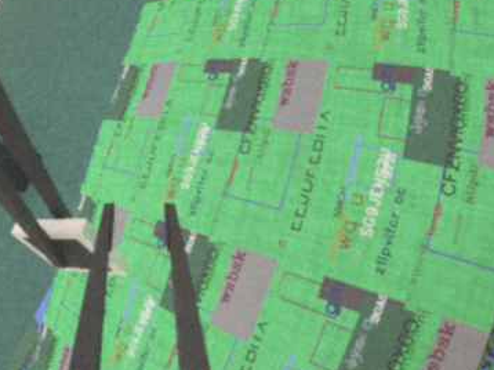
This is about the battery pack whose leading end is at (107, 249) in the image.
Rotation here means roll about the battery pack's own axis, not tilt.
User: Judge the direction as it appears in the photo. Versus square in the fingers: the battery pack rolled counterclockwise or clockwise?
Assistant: counterclockwise
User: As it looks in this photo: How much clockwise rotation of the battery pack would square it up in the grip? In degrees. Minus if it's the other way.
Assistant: 13
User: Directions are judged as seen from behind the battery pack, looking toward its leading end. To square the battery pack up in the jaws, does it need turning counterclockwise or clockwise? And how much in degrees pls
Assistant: counterclockwise, 13°
